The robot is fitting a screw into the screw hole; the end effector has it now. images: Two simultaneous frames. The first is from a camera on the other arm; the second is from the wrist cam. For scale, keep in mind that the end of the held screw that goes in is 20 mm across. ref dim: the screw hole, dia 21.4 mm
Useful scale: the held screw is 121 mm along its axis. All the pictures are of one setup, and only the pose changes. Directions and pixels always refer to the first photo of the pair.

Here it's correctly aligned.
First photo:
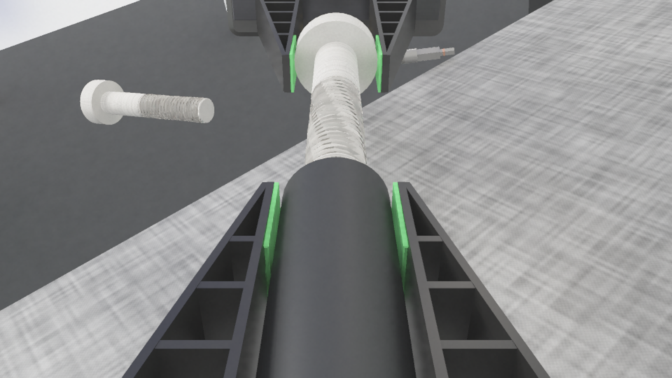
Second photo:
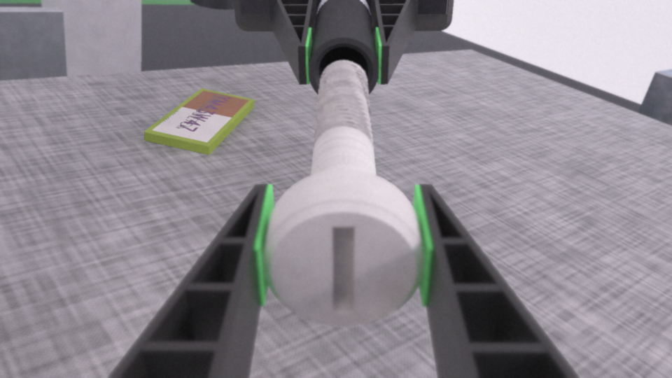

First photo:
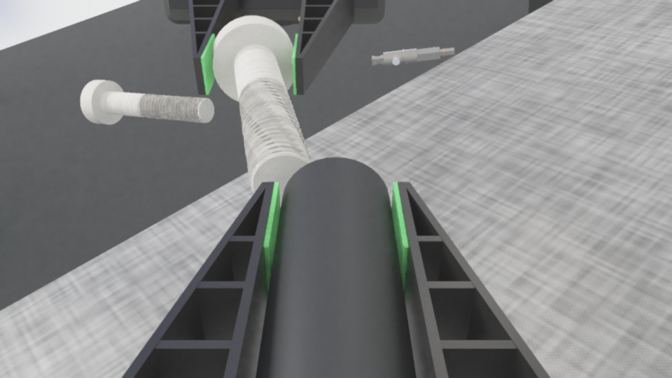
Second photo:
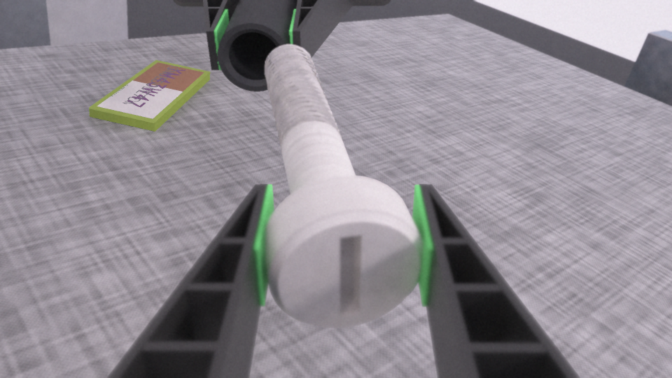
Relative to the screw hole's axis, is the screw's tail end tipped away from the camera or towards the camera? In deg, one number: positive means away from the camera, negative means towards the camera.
1.6
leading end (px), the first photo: (283, 182)
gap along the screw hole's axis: 11 mm

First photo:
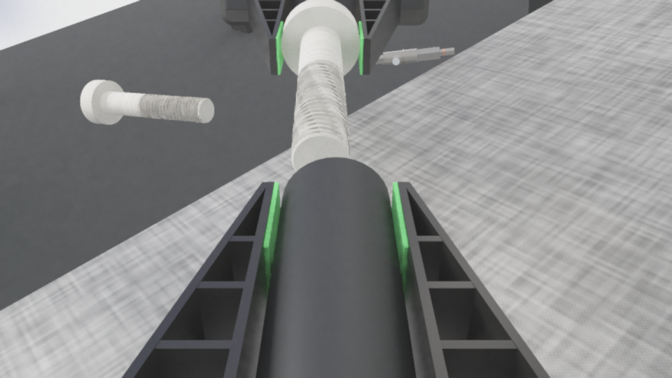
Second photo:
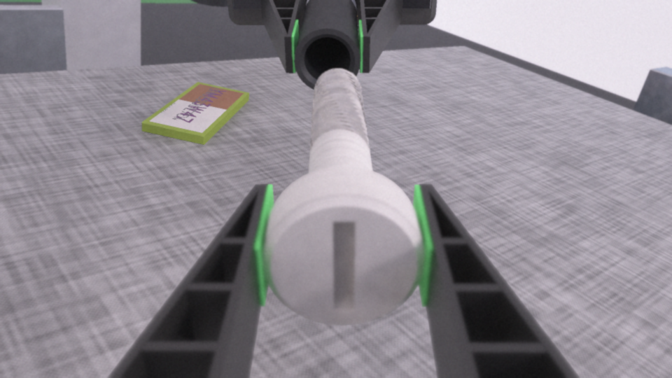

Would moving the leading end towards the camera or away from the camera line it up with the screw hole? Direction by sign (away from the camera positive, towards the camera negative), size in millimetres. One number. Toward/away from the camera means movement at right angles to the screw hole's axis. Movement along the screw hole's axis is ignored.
-2

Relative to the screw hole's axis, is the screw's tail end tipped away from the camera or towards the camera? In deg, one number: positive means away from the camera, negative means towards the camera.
-2.2
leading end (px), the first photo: (320, 160)
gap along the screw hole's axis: 30 mm

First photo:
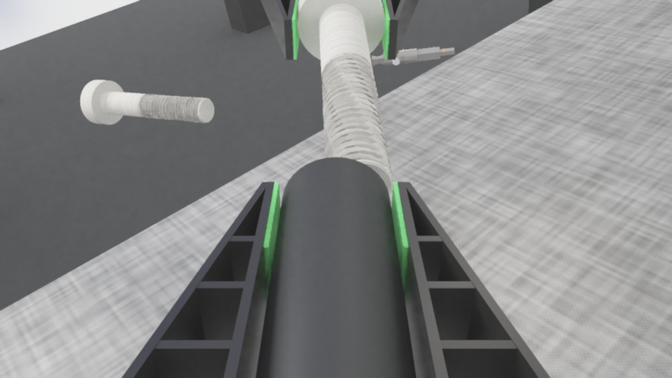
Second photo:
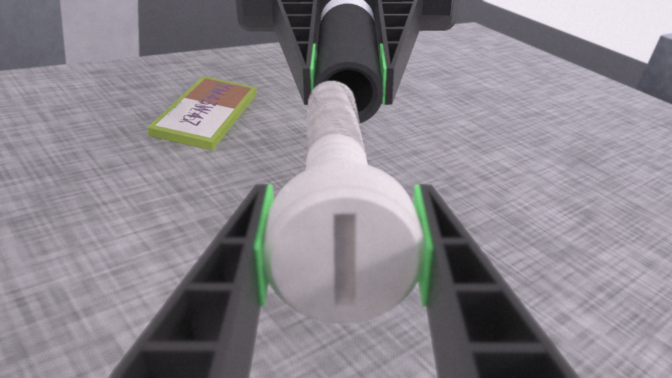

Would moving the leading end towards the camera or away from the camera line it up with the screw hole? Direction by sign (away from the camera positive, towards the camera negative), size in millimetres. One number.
0

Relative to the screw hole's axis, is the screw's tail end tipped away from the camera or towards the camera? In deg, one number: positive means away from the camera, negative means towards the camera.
-9.9
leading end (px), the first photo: (360, 187)
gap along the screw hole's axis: 8 mm
